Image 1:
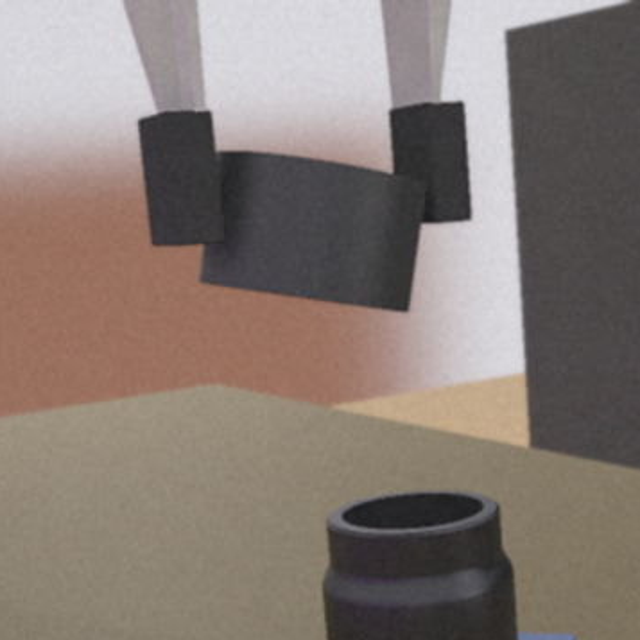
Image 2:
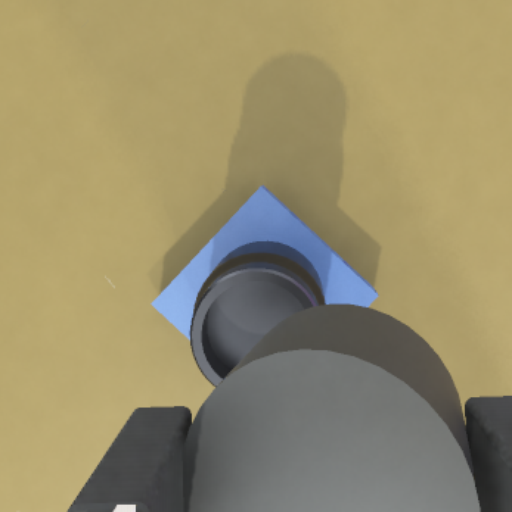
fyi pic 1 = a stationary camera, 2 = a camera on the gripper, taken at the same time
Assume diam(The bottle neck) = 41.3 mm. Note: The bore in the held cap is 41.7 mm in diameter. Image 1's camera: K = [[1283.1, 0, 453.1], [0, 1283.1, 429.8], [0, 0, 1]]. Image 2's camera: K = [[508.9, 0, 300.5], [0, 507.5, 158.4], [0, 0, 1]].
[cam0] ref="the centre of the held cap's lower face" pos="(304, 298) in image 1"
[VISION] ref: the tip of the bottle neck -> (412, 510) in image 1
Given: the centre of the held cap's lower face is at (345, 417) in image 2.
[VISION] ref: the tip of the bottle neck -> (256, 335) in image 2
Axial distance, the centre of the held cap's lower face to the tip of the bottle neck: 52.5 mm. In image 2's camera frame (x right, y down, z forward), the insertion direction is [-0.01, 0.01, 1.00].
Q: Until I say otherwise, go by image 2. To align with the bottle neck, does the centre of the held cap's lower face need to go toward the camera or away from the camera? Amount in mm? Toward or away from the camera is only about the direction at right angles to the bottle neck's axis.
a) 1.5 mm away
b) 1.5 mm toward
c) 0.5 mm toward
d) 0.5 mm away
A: a

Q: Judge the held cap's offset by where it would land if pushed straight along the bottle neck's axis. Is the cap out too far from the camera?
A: No

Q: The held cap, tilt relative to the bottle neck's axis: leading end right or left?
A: Right

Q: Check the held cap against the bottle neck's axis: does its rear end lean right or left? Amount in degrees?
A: 14° left

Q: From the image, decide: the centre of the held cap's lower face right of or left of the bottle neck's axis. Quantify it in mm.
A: 22.6 mm right
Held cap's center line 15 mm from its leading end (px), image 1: (313, 230)
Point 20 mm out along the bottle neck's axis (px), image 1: (406, 427)
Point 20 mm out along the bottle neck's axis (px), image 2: (250, 360)
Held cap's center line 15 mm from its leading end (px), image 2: (333, 457)
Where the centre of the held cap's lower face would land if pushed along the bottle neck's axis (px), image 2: (329, 332)
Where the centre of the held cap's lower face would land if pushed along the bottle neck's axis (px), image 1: (326, 528)

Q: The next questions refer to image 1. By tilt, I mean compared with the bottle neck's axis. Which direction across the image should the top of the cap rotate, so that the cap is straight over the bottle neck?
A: Left

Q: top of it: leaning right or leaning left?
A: right

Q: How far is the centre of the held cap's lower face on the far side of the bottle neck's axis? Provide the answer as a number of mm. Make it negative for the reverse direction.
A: -9.8
